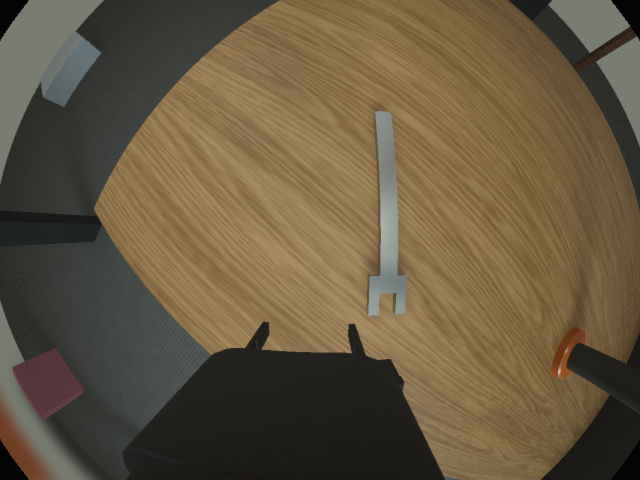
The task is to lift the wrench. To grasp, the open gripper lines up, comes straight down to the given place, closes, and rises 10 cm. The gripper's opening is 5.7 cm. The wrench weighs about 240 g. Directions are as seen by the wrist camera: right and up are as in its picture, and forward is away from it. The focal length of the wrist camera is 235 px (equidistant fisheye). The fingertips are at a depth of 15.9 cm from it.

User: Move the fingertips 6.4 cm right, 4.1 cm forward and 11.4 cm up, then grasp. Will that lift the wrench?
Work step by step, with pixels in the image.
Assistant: Open fingertips: [350, 183] and [411, 185]
Their height above the table: 0.3 cm
Way in: clear.
The fingers overlap it by 0.6 cm from their tips.
Width at the pads: 1.5 cm
Once gripped, the pads press on it head-on.
Weight: about 240 g
Center of mass: [387, 219], 3.1 cm horizontally from the middle of where it's gripped
The pads can hold that.
Answer: Yes.
